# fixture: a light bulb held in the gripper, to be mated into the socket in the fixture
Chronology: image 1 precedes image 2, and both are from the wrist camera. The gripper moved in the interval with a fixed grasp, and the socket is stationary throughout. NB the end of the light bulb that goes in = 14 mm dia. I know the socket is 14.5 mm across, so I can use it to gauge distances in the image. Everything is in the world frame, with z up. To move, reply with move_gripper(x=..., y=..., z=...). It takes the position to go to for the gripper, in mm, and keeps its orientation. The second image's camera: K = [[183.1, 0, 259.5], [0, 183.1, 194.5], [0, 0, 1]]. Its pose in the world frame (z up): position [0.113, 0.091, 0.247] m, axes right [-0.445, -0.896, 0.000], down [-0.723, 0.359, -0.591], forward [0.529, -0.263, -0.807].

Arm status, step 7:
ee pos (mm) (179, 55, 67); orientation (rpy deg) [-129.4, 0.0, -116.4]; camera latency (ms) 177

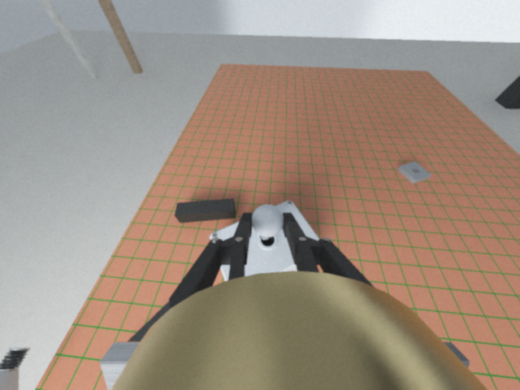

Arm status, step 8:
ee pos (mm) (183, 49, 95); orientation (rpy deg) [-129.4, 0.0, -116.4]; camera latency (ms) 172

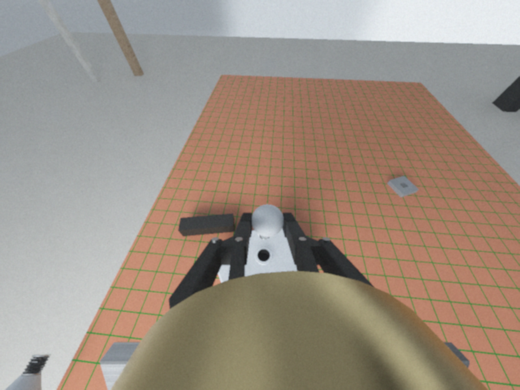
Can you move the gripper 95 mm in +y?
move_gripper(x=183, y=144, z=95)

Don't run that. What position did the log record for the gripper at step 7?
(179, 55, 67)
